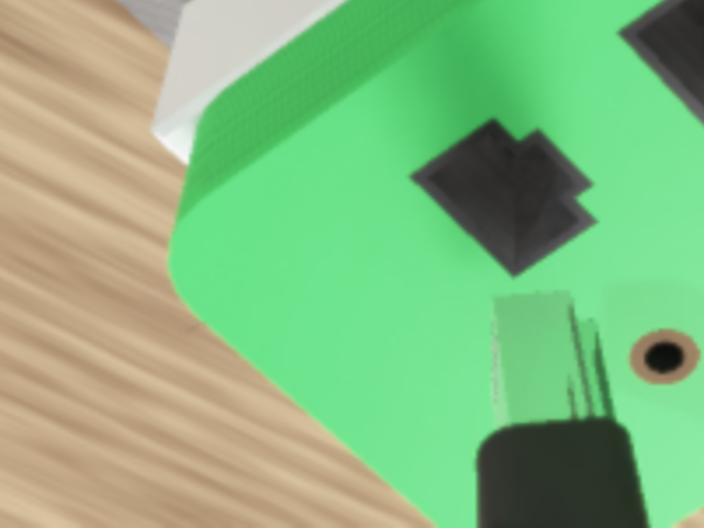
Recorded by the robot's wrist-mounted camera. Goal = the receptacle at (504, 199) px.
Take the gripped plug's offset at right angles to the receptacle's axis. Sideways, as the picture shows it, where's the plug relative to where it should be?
Too far right
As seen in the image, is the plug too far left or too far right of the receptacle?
Too far right
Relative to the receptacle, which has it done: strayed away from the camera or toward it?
away
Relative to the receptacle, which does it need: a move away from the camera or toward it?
toward
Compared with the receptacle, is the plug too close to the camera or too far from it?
Too far
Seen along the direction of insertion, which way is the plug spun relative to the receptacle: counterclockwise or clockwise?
It's spun clockwise.
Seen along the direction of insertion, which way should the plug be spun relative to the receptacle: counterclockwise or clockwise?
It should be spun counterclockwise.
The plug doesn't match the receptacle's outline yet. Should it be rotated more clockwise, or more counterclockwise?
It should be rotated more counterclockwise.
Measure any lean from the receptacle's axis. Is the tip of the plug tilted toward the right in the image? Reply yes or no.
no
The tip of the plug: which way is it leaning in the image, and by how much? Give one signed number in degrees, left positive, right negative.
5°
